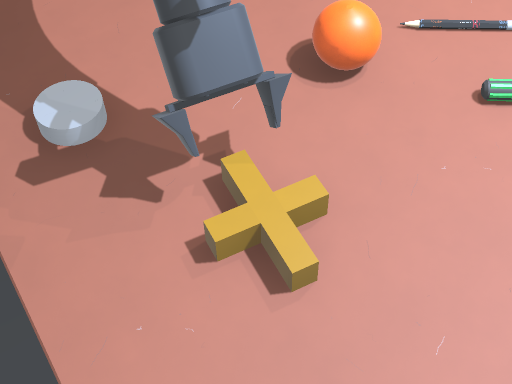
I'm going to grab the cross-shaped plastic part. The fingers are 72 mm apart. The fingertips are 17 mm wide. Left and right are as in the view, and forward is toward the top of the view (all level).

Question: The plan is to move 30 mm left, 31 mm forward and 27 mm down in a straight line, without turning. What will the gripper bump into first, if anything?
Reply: Nothing
